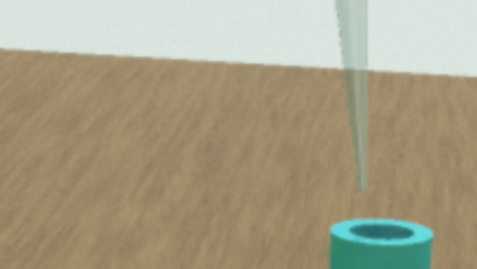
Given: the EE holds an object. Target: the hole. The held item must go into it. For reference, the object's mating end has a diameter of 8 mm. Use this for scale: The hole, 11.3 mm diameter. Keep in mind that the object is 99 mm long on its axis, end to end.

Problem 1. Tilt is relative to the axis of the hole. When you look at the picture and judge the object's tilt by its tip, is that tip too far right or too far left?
The tip is too far right.
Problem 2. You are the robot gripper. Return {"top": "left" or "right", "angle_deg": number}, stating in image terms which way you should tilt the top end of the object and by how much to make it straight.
{"top": "right", "angle_deg": 6}
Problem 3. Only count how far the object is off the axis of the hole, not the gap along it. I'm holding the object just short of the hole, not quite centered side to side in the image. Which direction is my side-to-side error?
Leftward.
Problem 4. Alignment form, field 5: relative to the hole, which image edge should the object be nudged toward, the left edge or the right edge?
Right edge
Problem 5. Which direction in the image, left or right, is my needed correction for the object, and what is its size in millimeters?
Right, 3.6 mm
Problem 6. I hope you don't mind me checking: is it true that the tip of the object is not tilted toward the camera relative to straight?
No
